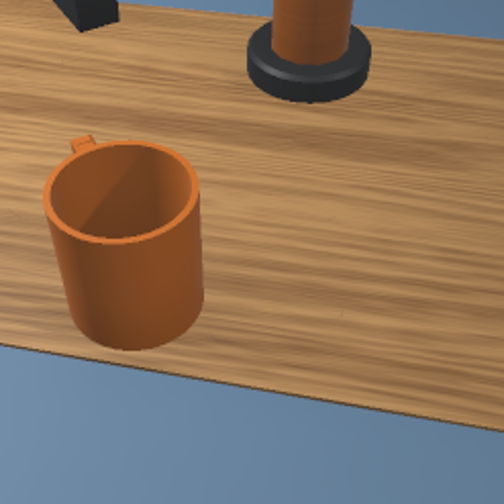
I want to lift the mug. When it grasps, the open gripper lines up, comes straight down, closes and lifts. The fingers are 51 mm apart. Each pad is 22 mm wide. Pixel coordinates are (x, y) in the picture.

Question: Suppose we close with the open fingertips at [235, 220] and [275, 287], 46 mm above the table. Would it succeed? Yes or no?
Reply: No
